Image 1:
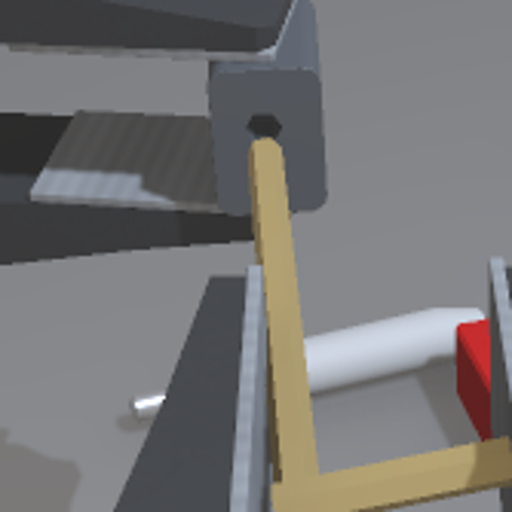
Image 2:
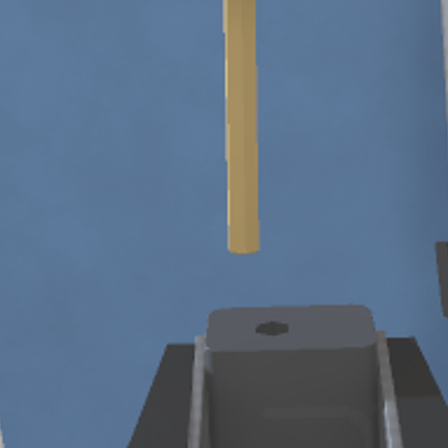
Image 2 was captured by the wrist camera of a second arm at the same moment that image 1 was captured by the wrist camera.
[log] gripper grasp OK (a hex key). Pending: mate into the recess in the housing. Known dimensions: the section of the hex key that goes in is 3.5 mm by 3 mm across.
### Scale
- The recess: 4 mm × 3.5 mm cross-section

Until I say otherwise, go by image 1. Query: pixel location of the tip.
[264, 150]
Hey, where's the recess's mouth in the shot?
[263, 128]
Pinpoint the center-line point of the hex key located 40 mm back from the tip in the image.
[292, 437]
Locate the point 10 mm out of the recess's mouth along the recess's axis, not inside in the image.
[264, 181]
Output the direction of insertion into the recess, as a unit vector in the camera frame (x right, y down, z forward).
[-0.01, -0.38, 0.92]
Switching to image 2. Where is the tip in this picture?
[243, 250]
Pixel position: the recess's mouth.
[272, 328]
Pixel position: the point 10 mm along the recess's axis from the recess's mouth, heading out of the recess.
[268, 238]
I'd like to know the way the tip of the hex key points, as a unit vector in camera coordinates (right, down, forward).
[0.02, 0.99, 0.12]
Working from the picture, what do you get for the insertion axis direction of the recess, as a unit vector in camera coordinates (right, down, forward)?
[0.05, 0.98, 0.17]
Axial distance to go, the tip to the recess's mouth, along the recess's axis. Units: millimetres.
8.6 mm
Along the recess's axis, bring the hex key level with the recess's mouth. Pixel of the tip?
[247, 328]
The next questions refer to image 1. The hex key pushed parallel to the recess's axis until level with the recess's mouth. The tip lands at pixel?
[263, 106]
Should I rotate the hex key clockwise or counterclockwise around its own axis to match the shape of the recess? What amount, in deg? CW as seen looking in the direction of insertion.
Clockwise, 8°
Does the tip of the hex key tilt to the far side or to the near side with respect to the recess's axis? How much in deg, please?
Near side, 1°
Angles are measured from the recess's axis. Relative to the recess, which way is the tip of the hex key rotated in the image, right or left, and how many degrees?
Left, 3 degrees
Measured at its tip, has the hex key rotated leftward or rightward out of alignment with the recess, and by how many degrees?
Leftward, 3°
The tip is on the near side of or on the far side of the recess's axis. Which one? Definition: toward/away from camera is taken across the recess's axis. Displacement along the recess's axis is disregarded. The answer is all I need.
Near side
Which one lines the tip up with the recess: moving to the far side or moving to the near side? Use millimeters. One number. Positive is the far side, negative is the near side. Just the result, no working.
2.7
